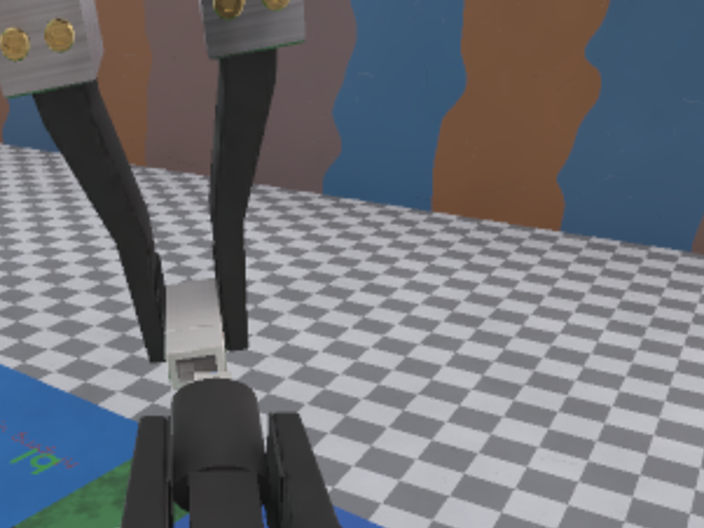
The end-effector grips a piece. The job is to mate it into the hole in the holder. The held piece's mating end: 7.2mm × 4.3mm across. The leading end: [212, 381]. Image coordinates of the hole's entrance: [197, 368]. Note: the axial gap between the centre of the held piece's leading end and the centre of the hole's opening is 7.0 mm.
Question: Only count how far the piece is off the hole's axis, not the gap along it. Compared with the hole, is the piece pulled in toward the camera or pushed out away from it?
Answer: Pulled in

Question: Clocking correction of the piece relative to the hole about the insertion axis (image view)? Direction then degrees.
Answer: CCW 7 deg

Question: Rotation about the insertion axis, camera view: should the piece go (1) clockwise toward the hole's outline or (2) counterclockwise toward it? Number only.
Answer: 2
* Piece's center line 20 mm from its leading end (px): [217, 437]
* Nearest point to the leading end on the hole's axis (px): [198, 386]
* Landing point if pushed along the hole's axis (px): [210, 363]
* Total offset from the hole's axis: 3 mm
